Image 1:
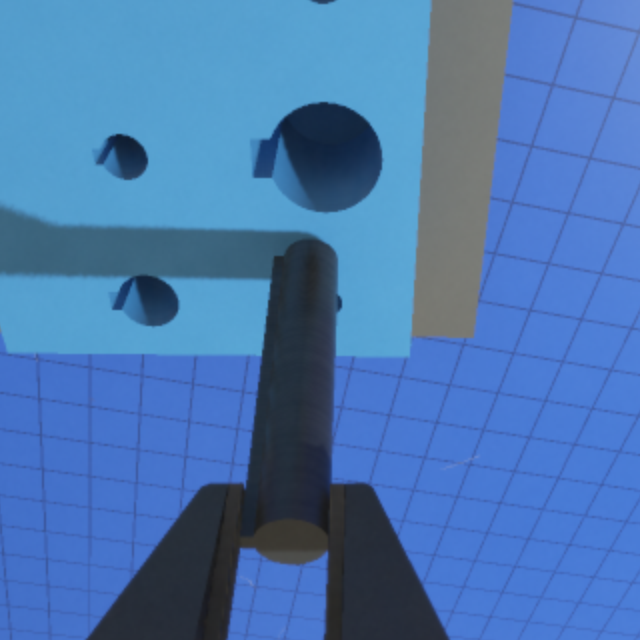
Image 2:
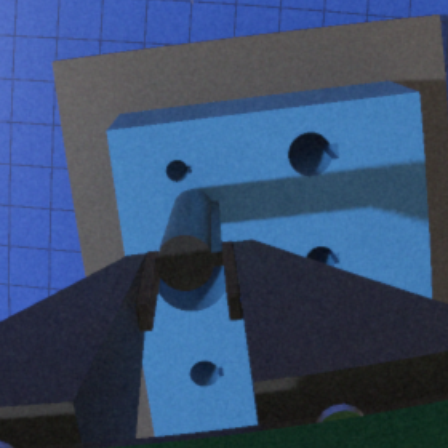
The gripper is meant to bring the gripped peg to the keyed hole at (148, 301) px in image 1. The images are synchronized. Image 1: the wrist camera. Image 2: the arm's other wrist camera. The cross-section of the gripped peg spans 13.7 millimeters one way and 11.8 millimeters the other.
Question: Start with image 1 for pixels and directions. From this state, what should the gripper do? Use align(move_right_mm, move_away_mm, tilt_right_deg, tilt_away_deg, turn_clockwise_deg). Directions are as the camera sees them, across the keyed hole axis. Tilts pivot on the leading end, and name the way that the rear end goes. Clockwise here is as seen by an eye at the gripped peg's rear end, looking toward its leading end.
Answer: align(-32.0, 21.1, -2, -5, 1)
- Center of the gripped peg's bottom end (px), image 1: (310, 261)
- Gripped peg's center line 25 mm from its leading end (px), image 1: (305, 338)
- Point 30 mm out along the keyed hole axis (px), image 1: (119, 383)
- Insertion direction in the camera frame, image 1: [0.00, -0.64, 0.77]
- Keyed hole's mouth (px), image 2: (310, 154)
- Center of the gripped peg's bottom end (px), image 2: (193, 208)
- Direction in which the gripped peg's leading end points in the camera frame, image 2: [0.02, -0.05, 1.00]
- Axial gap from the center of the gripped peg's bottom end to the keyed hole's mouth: 1.9 mm
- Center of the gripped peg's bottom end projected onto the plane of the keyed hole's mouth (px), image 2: (193, 207)
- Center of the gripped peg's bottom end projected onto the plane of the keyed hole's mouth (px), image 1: (311, 257)
